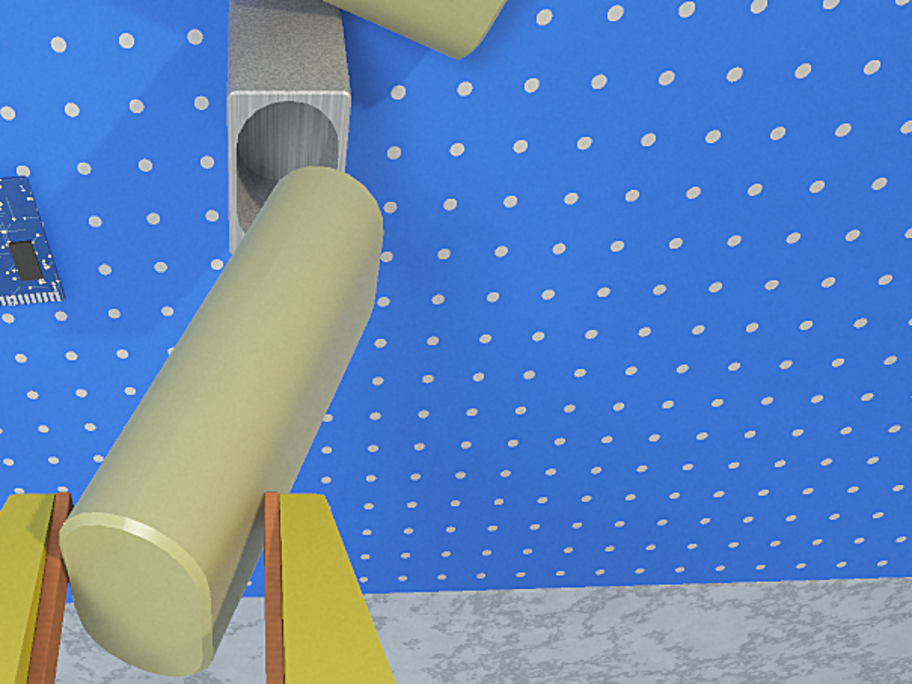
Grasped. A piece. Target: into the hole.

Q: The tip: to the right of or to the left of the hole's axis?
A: right
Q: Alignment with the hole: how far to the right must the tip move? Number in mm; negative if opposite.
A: -7.1
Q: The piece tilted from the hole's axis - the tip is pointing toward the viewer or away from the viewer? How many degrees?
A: away, 3°
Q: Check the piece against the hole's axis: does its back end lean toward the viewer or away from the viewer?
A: toward
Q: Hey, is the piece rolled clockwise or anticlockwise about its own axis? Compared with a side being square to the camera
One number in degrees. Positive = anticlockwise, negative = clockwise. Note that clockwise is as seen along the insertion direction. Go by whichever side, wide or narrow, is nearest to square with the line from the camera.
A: 20
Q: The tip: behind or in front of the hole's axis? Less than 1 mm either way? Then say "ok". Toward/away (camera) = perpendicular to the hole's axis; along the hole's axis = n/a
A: in front
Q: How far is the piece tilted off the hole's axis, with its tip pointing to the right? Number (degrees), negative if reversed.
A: 20
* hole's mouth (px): [286, 181]
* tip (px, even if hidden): [324, 254]
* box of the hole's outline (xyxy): [236, 101, 338, 250]
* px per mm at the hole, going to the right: 4.3
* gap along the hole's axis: 43.1 mm
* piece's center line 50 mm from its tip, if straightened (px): [338, 442]
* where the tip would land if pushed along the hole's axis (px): [314, 133]
